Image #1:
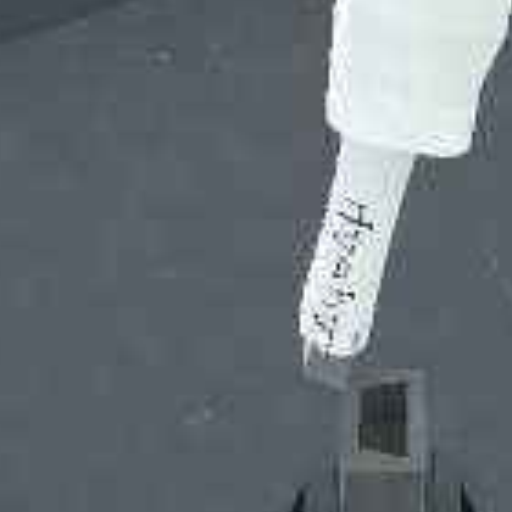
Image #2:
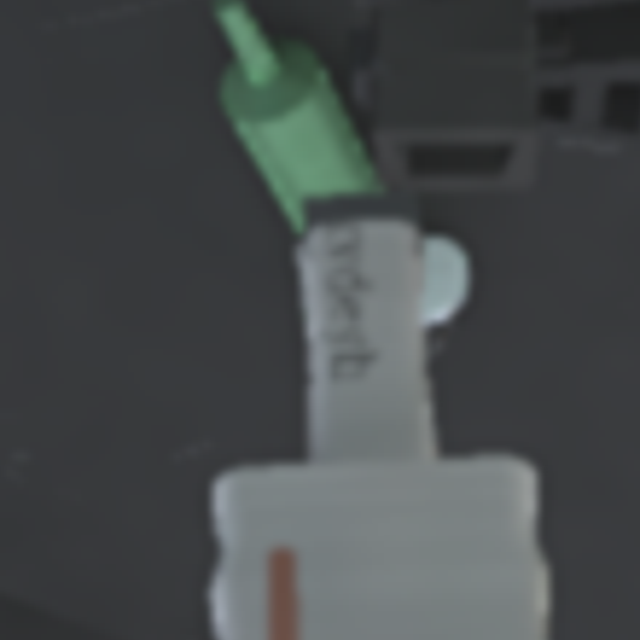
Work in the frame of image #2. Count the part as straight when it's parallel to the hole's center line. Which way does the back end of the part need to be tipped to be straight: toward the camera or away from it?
The back end needs to be tipped away from the camera.

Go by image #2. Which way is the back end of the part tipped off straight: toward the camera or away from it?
The back end is tipped toward the camera.

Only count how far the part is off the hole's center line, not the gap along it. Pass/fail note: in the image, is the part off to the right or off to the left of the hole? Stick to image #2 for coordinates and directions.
Off to the left

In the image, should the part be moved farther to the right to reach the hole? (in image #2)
Yes

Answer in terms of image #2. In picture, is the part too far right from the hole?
No

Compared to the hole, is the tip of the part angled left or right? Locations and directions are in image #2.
Left.

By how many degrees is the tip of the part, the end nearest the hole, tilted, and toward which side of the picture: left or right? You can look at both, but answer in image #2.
3° to the left

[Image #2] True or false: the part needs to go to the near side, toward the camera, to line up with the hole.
True
